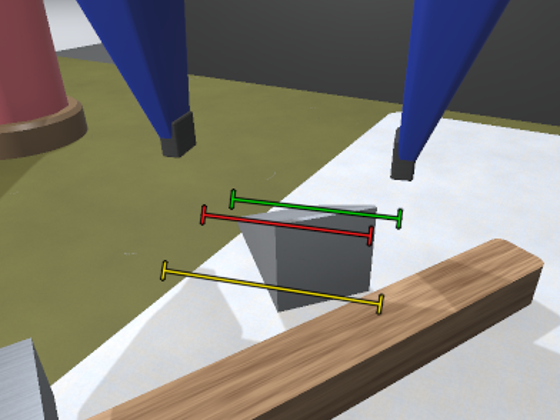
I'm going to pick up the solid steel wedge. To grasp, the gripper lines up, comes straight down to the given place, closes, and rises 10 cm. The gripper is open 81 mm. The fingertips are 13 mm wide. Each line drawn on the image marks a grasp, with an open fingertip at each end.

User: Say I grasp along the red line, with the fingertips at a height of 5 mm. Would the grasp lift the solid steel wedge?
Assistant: No.
